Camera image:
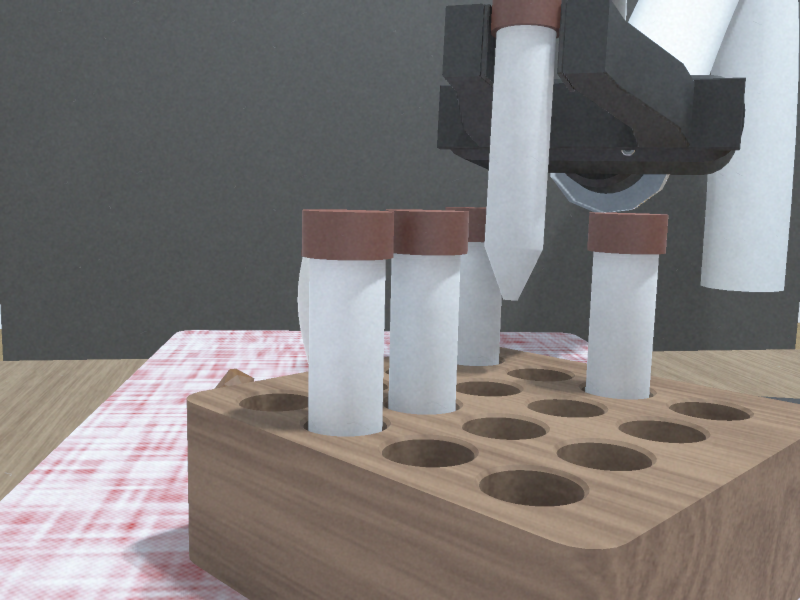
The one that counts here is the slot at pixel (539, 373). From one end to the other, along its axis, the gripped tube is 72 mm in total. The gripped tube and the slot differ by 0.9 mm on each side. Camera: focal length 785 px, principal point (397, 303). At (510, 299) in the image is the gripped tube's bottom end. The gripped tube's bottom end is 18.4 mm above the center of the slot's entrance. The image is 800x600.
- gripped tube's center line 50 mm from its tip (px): (522, 92)
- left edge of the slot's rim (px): (507, 371)
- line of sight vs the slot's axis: 77 degrees
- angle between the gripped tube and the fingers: 90 degrees
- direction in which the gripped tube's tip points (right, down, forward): [-0.05, 1.00, 0.07]
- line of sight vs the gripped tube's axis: 86 degrees
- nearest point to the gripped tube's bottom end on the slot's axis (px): (542, 300)
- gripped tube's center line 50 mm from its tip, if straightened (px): (519, 90)
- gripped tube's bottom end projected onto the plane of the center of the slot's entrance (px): (507, 373)
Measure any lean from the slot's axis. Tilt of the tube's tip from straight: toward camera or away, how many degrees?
Toward, 4°
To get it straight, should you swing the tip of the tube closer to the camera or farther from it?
farther
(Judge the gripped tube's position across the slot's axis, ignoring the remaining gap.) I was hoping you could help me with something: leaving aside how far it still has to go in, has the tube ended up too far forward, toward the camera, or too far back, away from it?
forward
